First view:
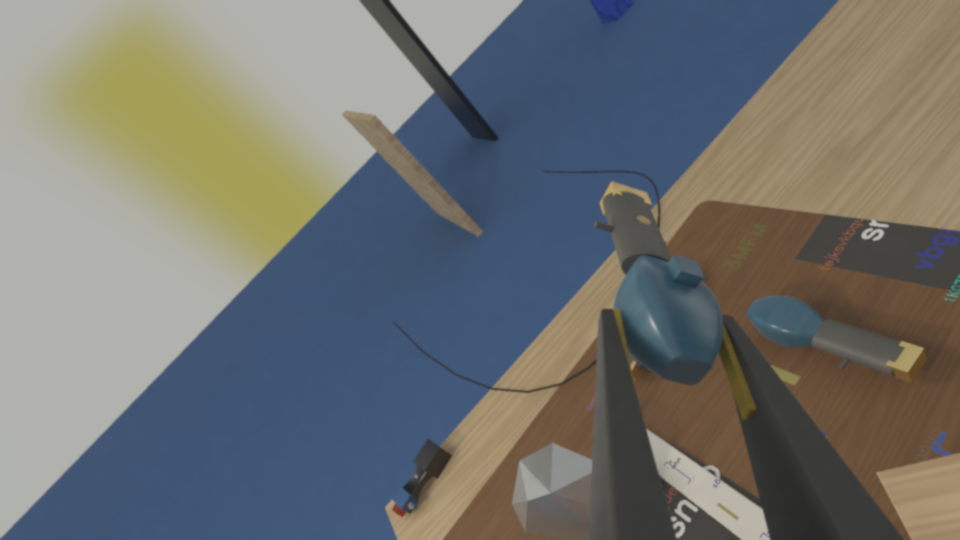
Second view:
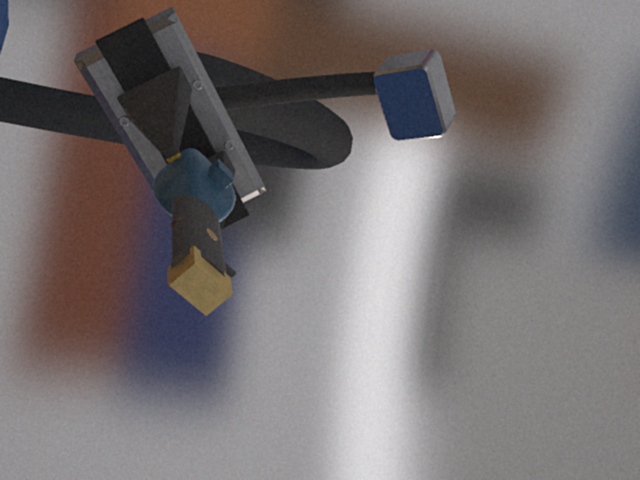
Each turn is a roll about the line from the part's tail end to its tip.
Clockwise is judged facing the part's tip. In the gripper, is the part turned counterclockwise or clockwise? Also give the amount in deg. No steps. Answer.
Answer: 16° counterclockwise
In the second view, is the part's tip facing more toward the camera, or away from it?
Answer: toward
